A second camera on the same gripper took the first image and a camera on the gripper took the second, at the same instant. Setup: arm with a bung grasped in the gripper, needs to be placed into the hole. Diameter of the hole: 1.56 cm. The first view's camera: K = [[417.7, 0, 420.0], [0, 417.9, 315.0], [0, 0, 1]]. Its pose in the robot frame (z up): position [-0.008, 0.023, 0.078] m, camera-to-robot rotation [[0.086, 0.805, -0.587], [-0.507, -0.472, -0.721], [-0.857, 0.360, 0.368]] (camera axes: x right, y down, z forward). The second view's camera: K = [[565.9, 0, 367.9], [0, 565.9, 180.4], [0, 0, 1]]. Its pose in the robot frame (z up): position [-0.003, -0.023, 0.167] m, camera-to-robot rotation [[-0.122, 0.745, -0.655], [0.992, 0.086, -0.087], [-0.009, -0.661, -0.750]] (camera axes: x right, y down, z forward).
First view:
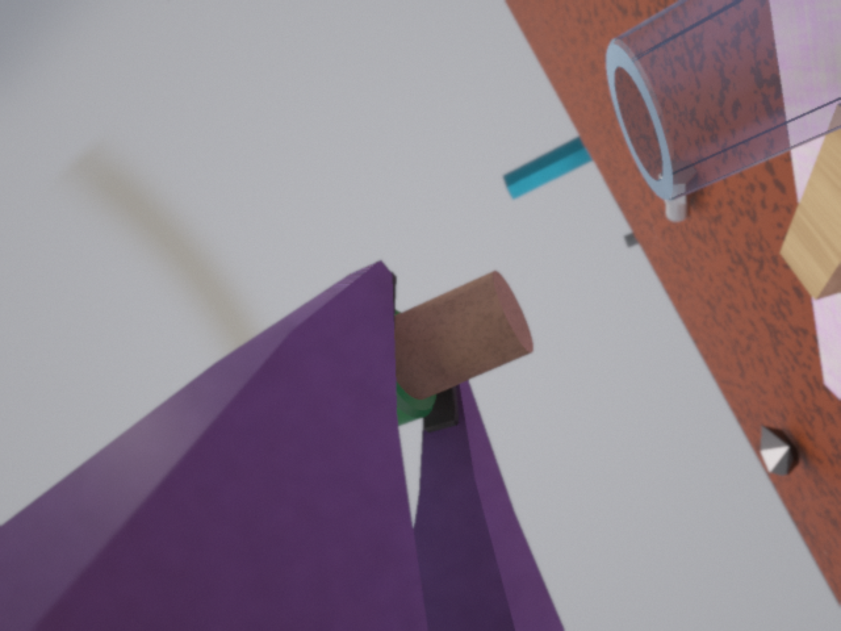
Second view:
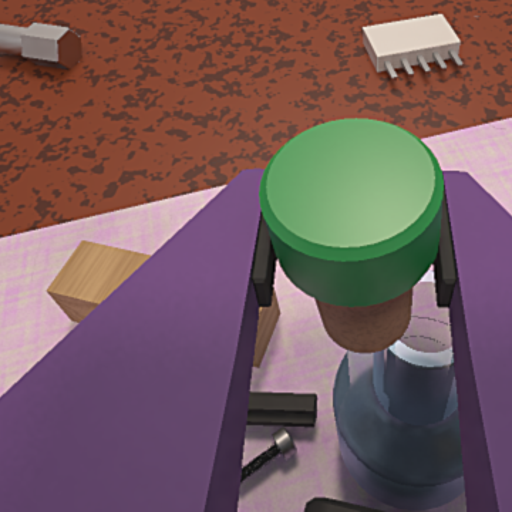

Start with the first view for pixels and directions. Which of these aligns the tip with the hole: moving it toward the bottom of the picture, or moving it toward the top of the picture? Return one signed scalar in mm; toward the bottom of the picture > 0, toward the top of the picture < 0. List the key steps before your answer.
Tip at x=513, y=310, hole at x=637, y=125
Gap along the axis ≈ 24.2 mm
Pushed straight in, it lands at x=687, y=243
Its miss has a component of 128.0 px toward the bottom of the picture
Scale that way ≈ 7.64 px/mm
Offset = 128.0 / 7.64 = 16.8 mm
Final answer: -16.8

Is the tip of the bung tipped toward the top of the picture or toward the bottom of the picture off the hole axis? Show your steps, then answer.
Tip at x=513, y=310
20 mm back along its center line: x=406, y=358
If it were straight, that would be at x=403, y=353
The difference has a component of 5.5 px toward the bottom of the picture
At about 5.85 px/mm, that's 5.5 / 5.85 = 0.9 mm
Its tail end leans asin(0.9 / 20) = 3° that way, so its tip points toward the top of the picture
Final answer: Up

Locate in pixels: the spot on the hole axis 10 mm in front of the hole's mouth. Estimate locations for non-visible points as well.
x=562, y=163

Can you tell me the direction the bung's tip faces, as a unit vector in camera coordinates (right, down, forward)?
[0.83, -0.40, -0.38]

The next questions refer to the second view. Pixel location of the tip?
x=366, y=310

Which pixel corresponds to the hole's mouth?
x=427, y=315

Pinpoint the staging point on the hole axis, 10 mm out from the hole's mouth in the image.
x=431, y=289

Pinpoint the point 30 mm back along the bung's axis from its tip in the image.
x=351, y=183

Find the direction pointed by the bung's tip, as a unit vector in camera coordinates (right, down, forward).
[0.05, 0.65, 0.76]

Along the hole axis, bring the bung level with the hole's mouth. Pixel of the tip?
x=367, y=374

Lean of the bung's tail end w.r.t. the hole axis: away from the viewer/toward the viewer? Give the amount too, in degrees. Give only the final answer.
Toward, 1°

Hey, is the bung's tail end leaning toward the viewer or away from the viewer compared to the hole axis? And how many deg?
Toward, 1°

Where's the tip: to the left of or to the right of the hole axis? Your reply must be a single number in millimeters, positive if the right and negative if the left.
-10.6

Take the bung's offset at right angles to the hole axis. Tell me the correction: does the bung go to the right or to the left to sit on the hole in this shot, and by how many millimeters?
To the right, 10.6 millimeters
